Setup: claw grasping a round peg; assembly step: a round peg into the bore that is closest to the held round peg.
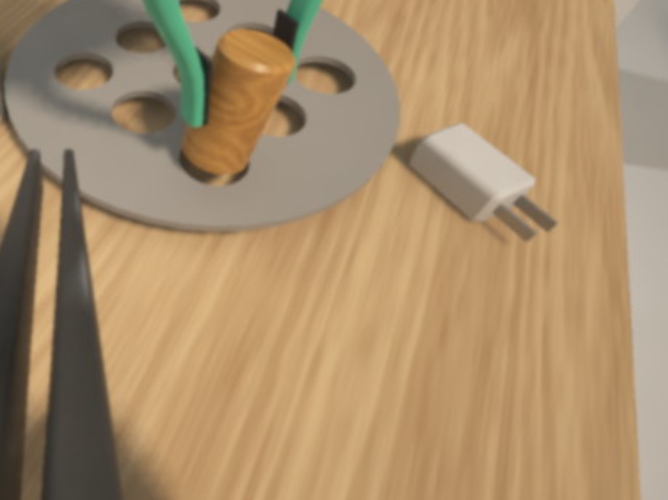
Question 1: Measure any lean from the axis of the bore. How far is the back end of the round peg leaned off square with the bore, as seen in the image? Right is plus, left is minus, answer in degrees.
8°

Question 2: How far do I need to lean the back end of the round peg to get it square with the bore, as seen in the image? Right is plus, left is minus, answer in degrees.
-8°

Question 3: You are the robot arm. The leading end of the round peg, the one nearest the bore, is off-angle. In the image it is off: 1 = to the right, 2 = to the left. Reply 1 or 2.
2

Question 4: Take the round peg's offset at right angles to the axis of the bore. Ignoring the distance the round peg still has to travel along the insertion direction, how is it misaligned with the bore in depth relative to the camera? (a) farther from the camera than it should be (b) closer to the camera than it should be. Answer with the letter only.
b

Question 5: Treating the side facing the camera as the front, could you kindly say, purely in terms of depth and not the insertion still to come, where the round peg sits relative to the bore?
In front of it

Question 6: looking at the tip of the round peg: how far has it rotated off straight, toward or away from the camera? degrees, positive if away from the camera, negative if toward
-8°

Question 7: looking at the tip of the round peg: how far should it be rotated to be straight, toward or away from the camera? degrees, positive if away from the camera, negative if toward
+8°

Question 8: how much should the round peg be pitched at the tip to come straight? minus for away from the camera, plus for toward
-8°
